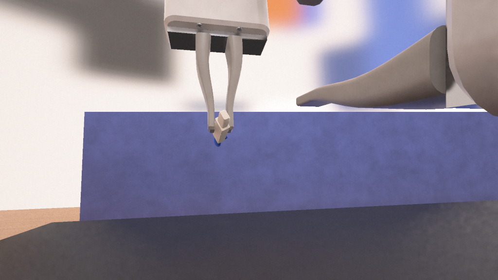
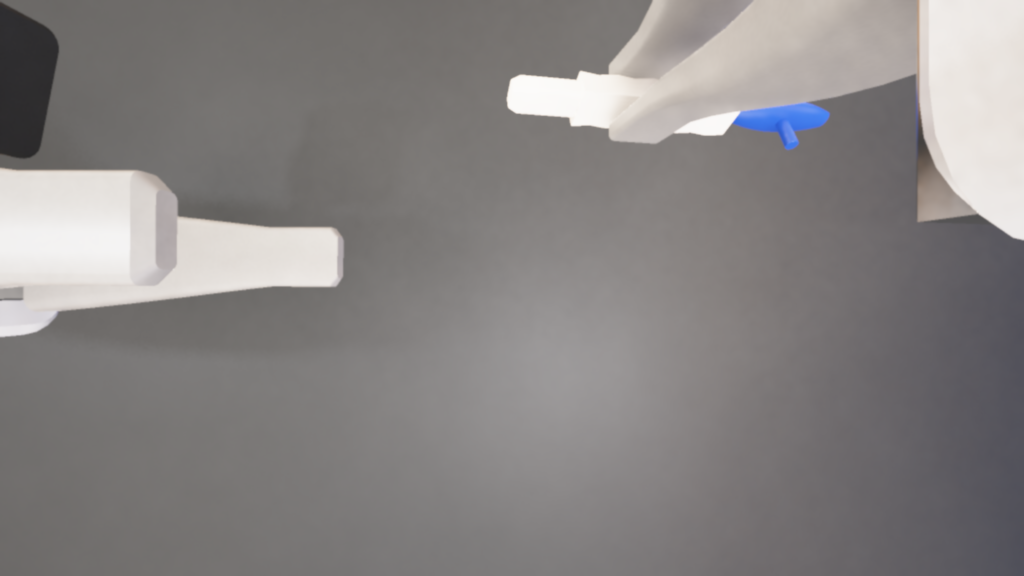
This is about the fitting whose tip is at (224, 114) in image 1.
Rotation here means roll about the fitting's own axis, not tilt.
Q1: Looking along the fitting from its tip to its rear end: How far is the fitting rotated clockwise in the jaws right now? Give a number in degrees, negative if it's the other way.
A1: -27
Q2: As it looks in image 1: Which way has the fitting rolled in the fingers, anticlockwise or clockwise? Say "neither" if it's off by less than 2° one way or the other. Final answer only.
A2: Anticlockwise
